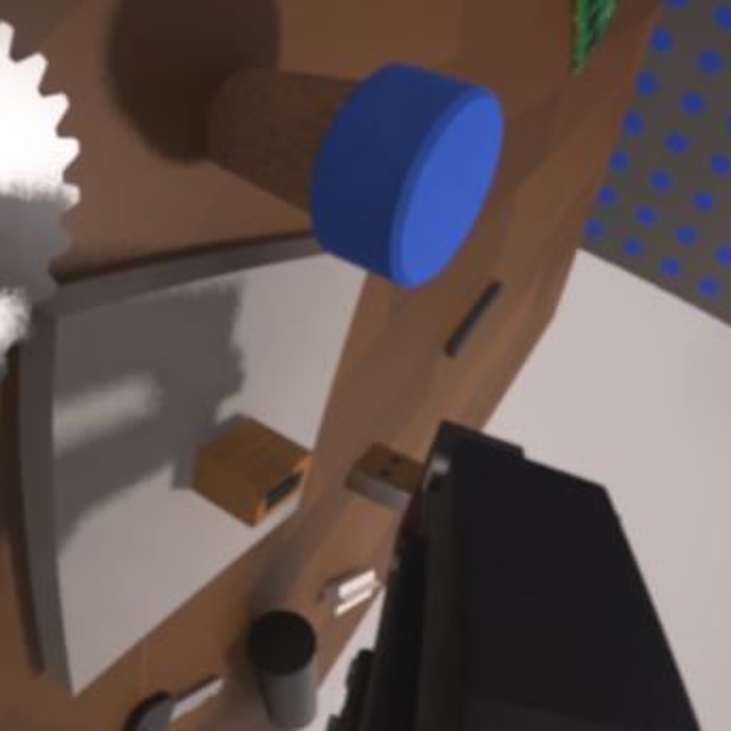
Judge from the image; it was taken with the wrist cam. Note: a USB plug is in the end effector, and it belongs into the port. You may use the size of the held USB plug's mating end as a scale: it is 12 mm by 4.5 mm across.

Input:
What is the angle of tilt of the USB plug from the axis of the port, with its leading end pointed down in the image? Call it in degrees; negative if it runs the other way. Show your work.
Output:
Leading end at (359,463)
10 mm back along its center line: (408,486)
If it were straight, that would be at (406,489)
The difference has a component of 4.0 px up in the image
At about 5.61 px/mm, that's 4.0 / 5.61 = 0.7 mm
Its back end leans asin(0.7 / 10) = 4° that way, so its leading end points down in the image
=> 4

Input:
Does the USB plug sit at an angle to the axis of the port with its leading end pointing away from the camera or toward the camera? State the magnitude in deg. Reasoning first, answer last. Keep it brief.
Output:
Leading end at (359,463)
10 mm back along its center line: (408,486)
If it were straight, that would be at (406,489)
The difference has a component of 0.6 px away from the camera
At about 1.11 px/mm, that's 0.6 / 1.11 = 0.5 mm
Its back end leans asin(0.5 / 10) = 3° that way, so its leading end points toward the camera
=> 3° toward

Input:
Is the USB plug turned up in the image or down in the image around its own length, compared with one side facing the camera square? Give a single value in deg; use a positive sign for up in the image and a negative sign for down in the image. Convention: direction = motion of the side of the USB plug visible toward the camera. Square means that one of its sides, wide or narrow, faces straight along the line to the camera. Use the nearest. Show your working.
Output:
Across its leading end, its midline runs from (356,473) to (362,453)
Square to the camera, that would run from (354,475) to (364,452)
So it's rolled about 33° down in the image
=> -33

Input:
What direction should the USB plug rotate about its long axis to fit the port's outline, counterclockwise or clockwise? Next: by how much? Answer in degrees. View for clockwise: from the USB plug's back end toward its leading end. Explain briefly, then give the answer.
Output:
Across its leading end, its midline runs from (356,473) to (362,453)
Matched to the port, that would run from (356,473) to (362,453)
So it's rolled about 0°
=> 0°

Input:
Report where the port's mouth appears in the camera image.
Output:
(284,489)

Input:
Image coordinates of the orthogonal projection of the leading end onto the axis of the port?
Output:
(329,516)

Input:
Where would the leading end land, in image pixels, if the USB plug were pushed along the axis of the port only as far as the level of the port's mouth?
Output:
(313,438)
